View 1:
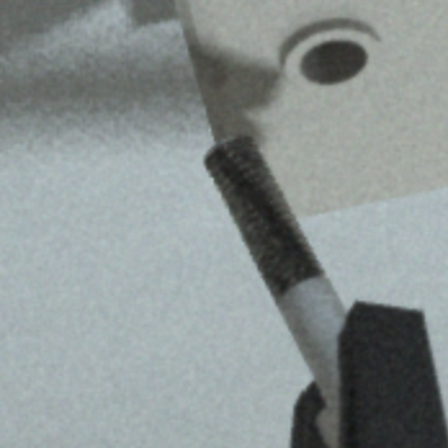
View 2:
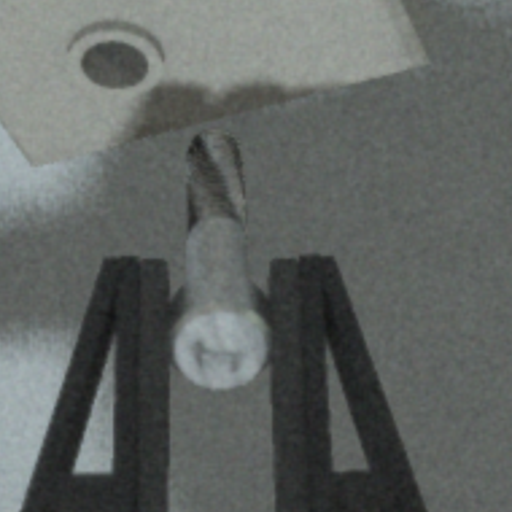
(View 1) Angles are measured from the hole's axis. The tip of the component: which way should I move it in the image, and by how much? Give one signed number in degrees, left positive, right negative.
-16°
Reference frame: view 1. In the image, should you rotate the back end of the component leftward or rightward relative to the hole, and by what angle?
Leftward, 16°
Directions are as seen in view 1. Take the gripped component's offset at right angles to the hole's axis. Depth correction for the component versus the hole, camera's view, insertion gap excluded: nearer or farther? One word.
nearer
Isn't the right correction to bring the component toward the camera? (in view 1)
Yes
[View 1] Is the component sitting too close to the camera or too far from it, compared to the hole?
Too far
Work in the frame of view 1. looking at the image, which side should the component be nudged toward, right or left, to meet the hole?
right
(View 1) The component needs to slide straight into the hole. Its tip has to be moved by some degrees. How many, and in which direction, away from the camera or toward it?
10 degrees, away from the camera.
